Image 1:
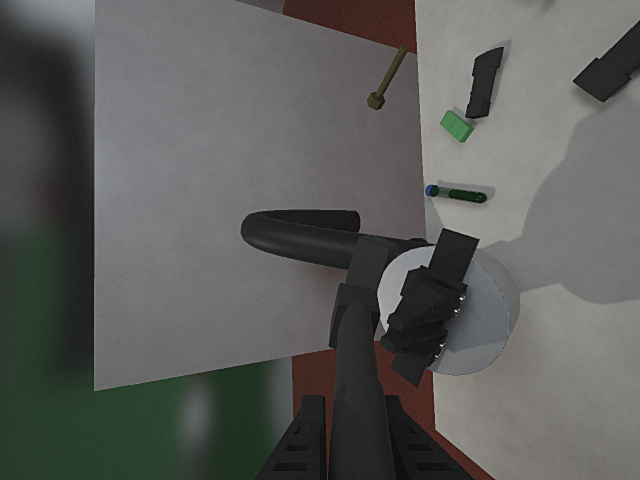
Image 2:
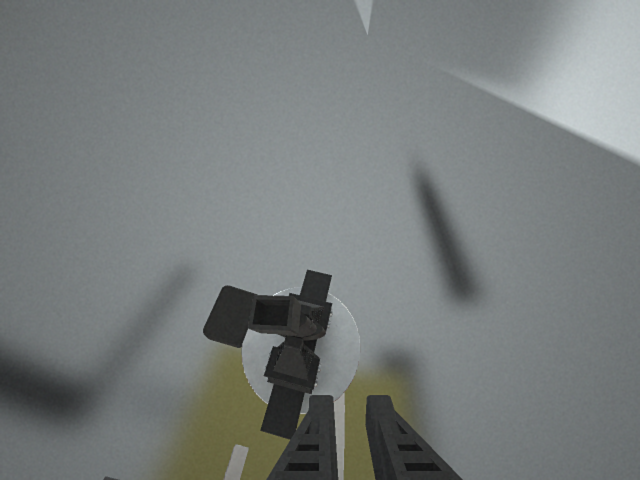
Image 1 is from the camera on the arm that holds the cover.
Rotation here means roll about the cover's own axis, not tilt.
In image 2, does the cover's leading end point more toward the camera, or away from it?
Toward
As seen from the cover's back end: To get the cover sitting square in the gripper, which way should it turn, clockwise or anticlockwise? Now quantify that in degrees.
9.2 deg anticlockwise
